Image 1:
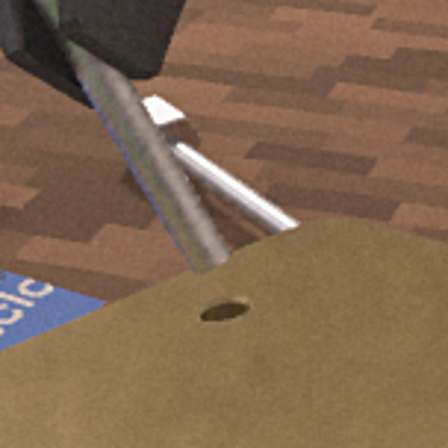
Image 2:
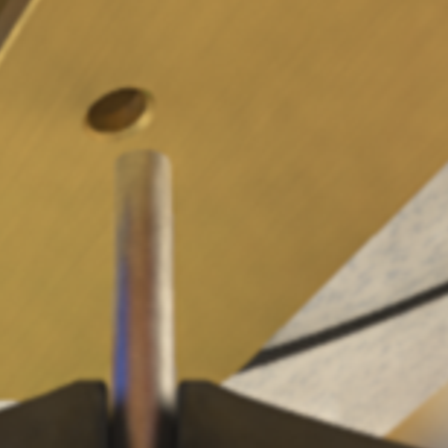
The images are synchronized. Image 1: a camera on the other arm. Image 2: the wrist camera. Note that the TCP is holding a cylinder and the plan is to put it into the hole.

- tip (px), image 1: (213, 263)
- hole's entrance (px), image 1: (224, 308)
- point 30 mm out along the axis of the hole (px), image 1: (183, 104)
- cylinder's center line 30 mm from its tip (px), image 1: (102, 76)
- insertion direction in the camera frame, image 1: [0.13, 0.93, 0.35]
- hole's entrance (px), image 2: (119, 115)
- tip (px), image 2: (142, 166)
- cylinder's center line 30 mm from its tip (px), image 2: (142, 433)
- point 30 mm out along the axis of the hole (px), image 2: (226, 341)
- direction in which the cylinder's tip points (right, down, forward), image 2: [0.00, -0.82, 0.57]
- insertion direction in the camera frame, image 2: [-0.35, -0.76, 0.55]
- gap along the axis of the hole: 7 mm
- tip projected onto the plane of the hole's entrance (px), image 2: (120, 119)
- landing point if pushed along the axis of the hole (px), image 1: (222, 310)
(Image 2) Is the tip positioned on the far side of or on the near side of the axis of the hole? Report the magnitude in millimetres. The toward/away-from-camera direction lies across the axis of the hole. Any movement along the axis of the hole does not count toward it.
far side, 1 mm
